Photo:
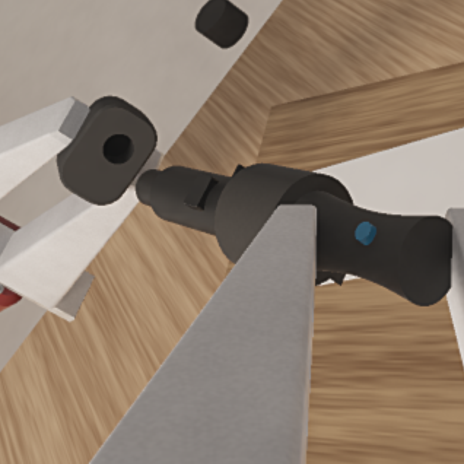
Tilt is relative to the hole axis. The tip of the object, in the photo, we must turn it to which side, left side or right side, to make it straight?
right
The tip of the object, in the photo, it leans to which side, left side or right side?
left
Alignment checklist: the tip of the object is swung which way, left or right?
left
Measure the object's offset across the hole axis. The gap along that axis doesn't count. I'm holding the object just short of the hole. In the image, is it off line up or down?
up
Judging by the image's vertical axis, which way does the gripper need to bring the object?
Down
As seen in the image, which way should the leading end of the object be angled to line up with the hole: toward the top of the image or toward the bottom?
top
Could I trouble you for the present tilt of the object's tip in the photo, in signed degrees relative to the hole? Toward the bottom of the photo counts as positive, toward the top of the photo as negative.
+4.3°
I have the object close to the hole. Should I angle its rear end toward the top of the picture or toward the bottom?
Bottom
